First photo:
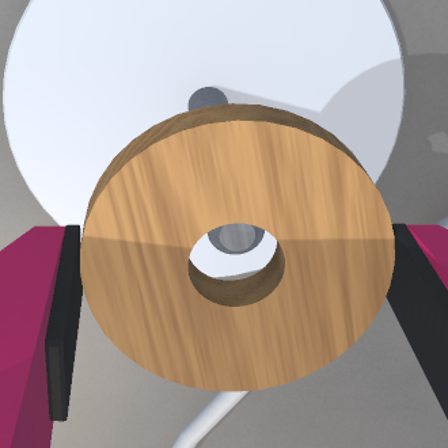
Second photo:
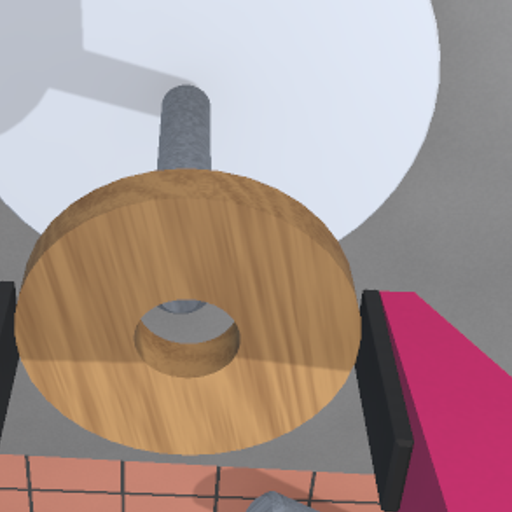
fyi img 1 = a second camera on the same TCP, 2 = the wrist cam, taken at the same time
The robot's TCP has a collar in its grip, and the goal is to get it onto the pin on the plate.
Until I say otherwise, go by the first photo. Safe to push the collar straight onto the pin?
Yes. It's lined up and straight, so push it straight on.
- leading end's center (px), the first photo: (231,241)
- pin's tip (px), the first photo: (237,235)
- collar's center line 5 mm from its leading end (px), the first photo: (235,259)
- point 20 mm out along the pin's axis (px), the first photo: (256,320)
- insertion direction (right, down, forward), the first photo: [0.01, -0.35, 0.94]
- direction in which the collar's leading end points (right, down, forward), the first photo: [0.01, -0.34, 0.94]
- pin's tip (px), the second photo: (179,297)
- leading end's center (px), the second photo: (187,306)
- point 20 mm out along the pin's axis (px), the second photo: (176,407)
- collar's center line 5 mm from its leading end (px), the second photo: (187,331)
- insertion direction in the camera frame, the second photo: [0.02, -0.57, 0.82]
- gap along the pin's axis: 1.6 mm
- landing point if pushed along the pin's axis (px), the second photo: (187,298)
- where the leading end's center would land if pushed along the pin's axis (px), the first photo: (230,235)
